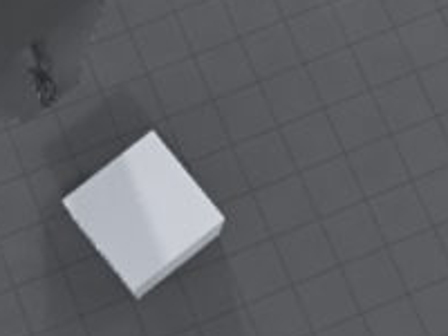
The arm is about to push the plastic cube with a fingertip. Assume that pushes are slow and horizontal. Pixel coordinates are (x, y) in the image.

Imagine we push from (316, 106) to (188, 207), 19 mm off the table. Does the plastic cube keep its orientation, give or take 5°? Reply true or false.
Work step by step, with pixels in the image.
In the image, it goes mostly left.
The center of mass is at (144, 218). Projected to the push's height, it's at (143, 213).
The push's line passes below the center of mass.
Pushing left, below the center of mass, turns it clockwise.
Answer: false
